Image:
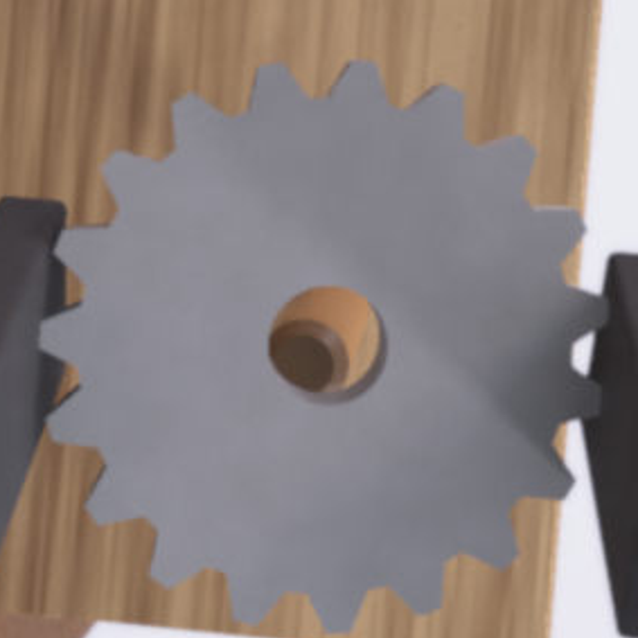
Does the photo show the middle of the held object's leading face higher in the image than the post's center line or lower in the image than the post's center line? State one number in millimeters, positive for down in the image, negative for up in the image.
-4
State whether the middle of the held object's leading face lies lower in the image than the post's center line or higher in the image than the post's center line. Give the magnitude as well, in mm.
higher, 4 mm
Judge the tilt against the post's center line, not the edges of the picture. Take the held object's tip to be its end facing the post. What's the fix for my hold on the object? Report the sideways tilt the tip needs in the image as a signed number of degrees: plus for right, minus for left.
8°
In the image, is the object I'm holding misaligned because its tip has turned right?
No
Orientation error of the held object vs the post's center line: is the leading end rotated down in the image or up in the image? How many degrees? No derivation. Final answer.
up, 1°
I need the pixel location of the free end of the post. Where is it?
(303, 365)
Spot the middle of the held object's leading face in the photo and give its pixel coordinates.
(322, 335)
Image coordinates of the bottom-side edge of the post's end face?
(303, 396)
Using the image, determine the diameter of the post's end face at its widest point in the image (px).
61 px
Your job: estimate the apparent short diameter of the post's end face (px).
60 px
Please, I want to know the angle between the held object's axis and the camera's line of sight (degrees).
8°
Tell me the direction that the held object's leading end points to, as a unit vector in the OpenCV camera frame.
[-0.07, 0.00, 1.00]
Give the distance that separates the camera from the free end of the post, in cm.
16.5 cm
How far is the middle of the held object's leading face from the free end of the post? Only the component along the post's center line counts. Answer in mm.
Unclear when looking along the axis: roughly 3 to 20 mm. A look from the side would settle it.
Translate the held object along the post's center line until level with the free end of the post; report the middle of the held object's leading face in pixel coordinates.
(325, 330)
